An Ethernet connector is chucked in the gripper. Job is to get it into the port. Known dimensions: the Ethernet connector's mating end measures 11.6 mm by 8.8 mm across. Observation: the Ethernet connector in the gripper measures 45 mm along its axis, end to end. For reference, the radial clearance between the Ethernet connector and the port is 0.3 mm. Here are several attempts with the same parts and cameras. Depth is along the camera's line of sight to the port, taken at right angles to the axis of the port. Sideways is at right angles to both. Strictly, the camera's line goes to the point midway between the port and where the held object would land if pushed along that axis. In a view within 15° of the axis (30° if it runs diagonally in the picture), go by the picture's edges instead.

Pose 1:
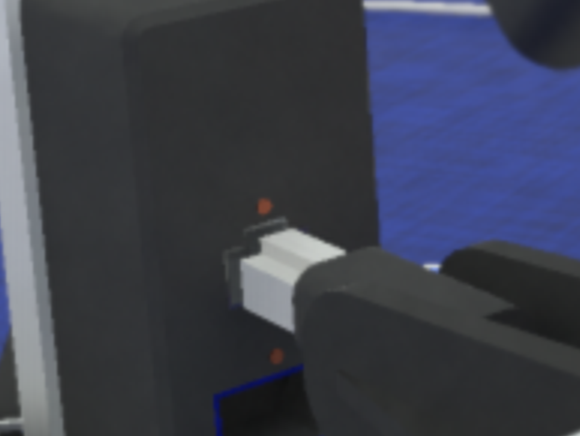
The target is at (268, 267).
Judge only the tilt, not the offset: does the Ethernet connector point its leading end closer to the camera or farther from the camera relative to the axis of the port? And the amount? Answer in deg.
0°
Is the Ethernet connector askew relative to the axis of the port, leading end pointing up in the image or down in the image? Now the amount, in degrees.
0°
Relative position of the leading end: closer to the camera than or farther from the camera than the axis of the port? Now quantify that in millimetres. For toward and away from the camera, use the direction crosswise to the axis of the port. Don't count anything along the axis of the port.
0.0 mm
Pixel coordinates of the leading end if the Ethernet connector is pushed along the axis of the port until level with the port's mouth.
(268, 267)

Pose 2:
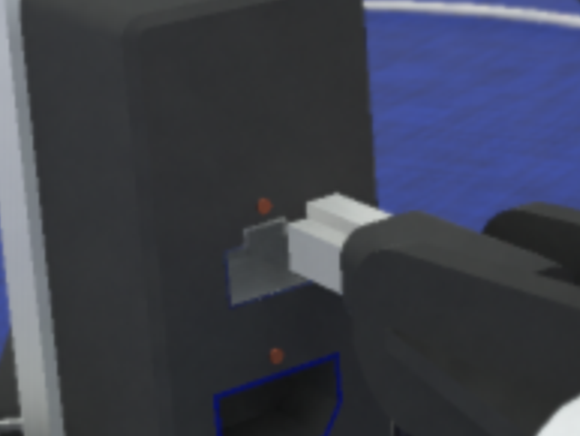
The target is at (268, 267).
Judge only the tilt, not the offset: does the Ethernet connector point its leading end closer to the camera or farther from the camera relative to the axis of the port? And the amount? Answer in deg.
0°
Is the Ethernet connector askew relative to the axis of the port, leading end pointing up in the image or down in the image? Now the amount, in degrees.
0°
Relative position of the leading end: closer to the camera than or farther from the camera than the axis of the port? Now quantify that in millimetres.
farther, 6.2 mm
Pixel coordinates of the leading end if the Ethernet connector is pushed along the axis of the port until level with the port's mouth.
(322, 236)

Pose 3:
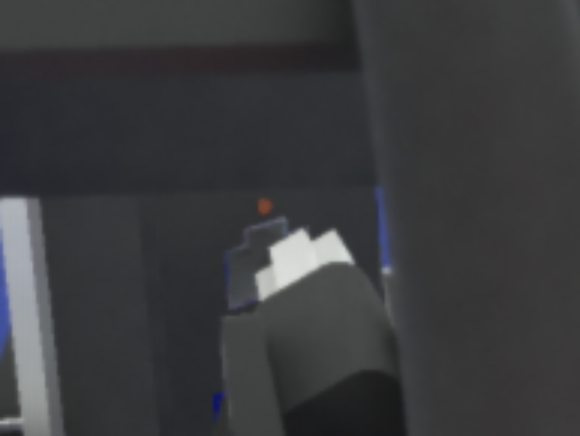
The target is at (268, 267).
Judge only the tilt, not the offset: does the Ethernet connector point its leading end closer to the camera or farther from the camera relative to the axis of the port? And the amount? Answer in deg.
farther, 21°
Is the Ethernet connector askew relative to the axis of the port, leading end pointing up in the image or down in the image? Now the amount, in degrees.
up, 19°
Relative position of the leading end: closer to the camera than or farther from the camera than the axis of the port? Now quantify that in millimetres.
closer, 2.4 mm
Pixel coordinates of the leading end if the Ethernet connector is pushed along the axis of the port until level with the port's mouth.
(260, 249)

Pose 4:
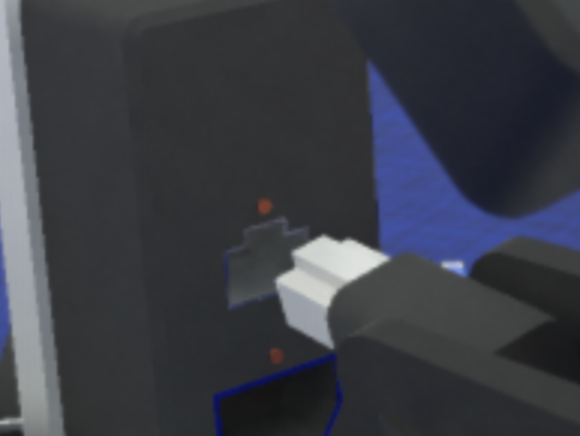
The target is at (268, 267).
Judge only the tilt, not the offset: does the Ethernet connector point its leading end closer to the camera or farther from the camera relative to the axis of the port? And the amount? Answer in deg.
farther, 2°
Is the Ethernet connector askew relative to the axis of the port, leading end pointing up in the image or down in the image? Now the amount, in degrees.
up, 1°
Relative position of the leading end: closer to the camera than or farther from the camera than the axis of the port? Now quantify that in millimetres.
closer, 1.5 mm
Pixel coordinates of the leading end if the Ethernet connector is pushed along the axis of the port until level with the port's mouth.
(263, 256)

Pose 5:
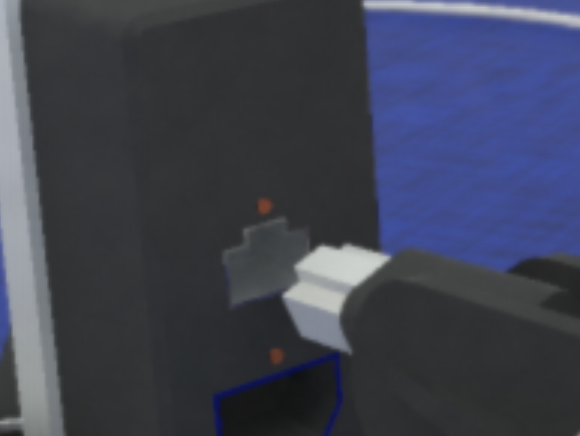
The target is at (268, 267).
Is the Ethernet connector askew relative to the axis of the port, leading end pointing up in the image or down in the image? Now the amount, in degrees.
down, 4°
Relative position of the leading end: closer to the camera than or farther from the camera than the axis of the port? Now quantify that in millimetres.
farther, 3.5 mm
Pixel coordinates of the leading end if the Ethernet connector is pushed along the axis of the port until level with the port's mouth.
(288, 273)

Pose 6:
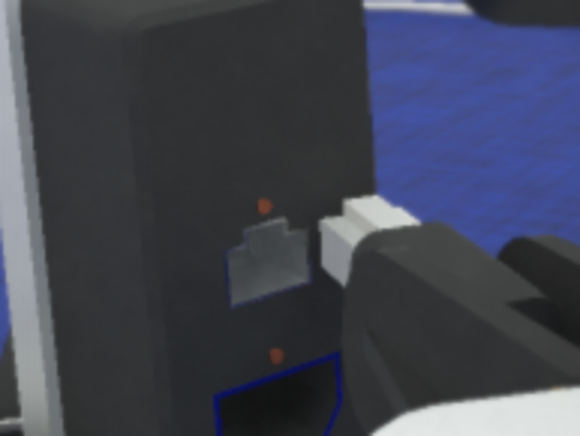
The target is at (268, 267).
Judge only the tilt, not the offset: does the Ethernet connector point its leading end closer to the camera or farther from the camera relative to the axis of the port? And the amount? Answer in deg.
farther, 10°
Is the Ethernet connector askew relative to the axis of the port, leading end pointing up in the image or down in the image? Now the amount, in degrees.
up, 8°
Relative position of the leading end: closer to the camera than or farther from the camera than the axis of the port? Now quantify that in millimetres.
farther, 9.0 mm
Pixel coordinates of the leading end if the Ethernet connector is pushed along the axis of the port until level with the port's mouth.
(343, 229)

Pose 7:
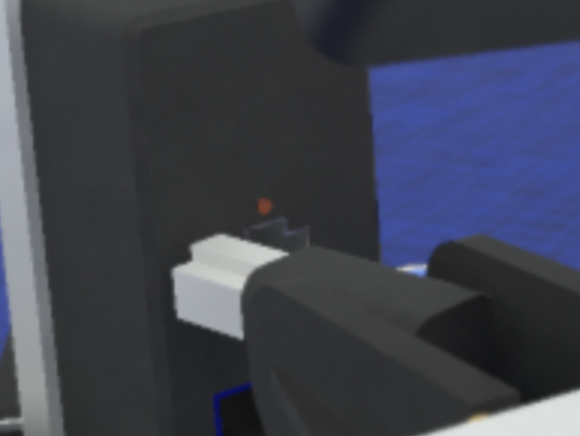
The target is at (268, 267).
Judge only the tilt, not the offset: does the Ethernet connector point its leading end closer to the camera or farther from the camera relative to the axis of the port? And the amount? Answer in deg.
closer, 7°
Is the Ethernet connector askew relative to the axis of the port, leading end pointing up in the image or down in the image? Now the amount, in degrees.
down, 6°
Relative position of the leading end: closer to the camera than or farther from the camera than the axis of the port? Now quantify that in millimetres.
closer, 9.0 mm
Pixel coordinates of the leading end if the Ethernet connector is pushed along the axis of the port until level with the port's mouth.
(202, 276)

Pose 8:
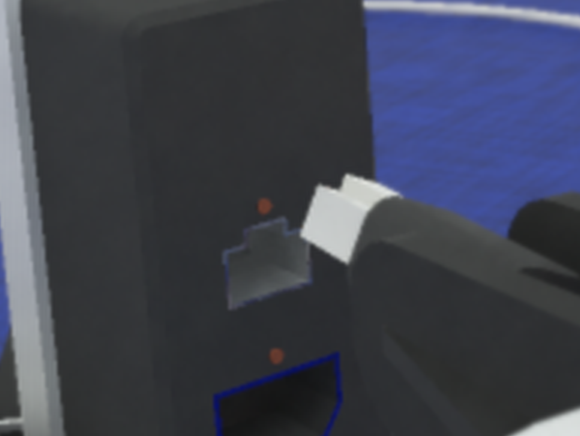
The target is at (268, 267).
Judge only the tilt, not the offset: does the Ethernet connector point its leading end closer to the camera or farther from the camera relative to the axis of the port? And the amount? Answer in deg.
farther, 5°
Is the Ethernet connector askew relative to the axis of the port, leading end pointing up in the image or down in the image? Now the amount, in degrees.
up, 4°
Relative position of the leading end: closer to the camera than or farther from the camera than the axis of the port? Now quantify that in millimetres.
closer, 6.6 mm
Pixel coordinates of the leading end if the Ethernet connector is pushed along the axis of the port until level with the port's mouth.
(260, 185)
